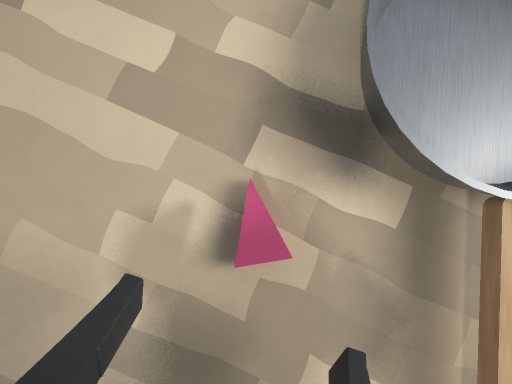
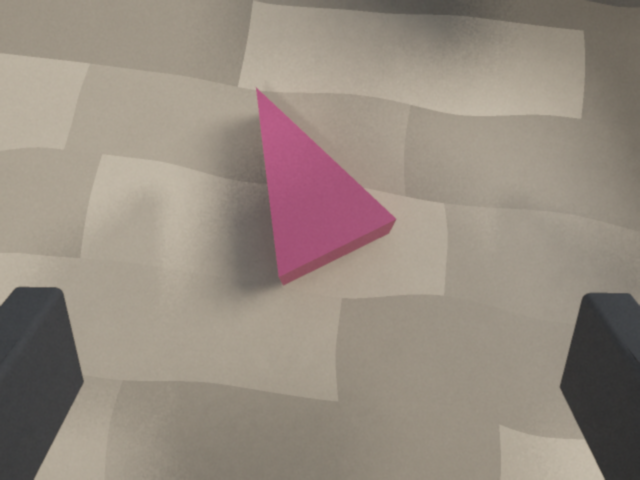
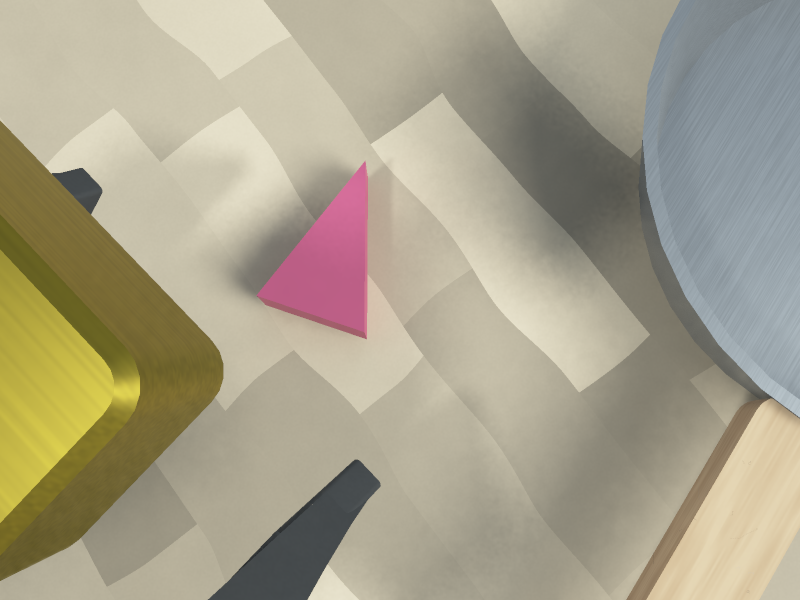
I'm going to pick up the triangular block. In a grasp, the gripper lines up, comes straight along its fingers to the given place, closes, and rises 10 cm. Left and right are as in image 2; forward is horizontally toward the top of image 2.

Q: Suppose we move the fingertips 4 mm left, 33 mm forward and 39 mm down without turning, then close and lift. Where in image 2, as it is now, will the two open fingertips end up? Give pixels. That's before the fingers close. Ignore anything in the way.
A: [133, 204] and [477, 208]

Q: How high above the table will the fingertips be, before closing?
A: 14 mm

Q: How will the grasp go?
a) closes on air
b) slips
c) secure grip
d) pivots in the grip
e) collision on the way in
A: c
